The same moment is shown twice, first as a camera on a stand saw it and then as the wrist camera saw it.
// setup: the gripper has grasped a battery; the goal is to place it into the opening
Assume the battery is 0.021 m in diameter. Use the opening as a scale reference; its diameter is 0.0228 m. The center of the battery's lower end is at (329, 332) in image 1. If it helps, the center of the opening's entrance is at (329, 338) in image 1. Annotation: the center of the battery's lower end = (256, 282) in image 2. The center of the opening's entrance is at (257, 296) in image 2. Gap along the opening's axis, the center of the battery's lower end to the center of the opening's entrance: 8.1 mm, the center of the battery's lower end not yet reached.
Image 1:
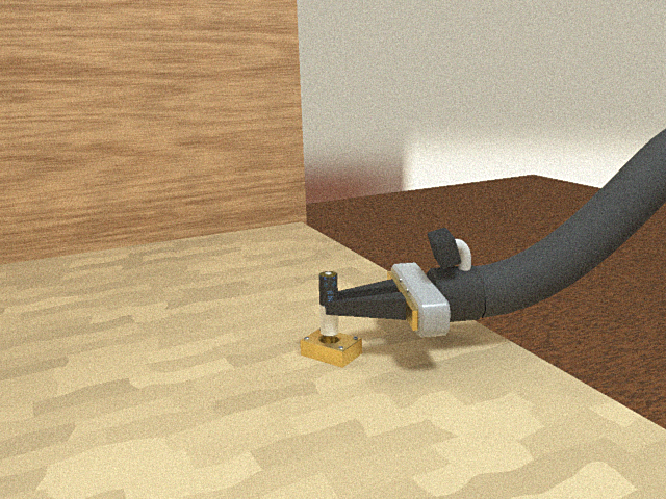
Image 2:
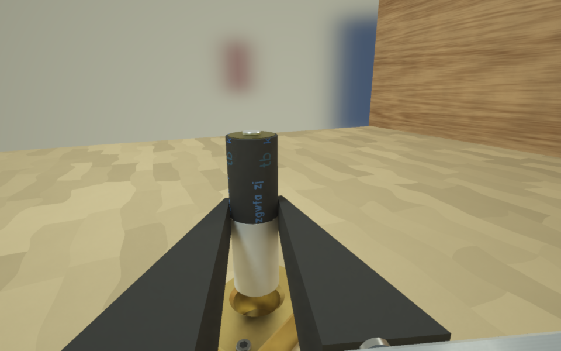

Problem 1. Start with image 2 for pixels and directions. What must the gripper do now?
It's lined up and straight, so slide it straight in.
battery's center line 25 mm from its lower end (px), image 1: (329, 311)
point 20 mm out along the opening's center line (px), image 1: (329, 322)
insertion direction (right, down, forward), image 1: [0.03, 0.96, 0.29]
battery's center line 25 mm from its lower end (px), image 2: (255, 234)
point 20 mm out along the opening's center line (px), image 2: (255, 259)
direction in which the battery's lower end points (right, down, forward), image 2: [0.01, 0.95, 0.30]
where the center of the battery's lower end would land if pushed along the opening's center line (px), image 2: (257, 296)
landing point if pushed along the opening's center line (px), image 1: (329, 338)

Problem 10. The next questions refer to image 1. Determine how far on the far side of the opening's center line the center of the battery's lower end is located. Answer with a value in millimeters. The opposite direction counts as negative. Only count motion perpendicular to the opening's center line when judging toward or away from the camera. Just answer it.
0.1
